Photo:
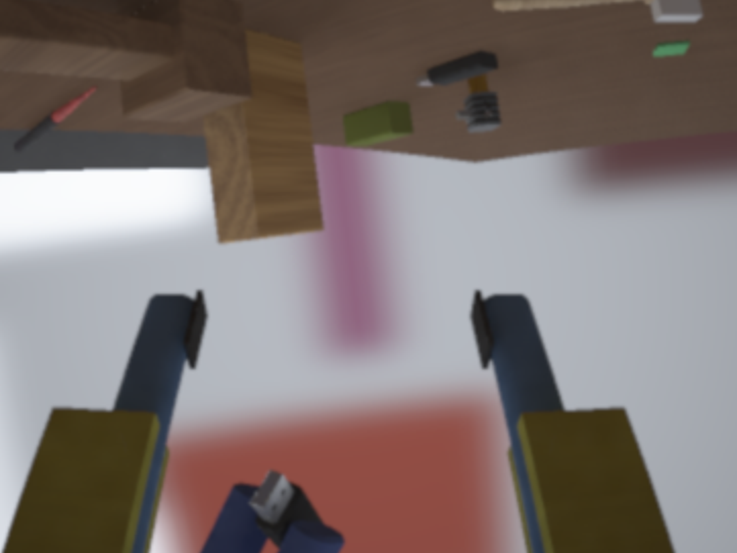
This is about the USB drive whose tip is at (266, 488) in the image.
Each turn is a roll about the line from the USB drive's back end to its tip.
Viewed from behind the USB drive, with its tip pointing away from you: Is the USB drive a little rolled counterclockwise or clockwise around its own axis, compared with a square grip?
clockwise
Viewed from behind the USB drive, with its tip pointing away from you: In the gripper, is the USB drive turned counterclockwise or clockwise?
clockwise
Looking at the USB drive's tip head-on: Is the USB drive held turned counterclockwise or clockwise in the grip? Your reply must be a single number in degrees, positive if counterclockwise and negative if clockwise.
9
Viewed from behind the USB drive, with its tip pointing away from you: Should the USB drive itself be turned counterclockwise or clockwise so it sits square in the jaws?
counterclockwise
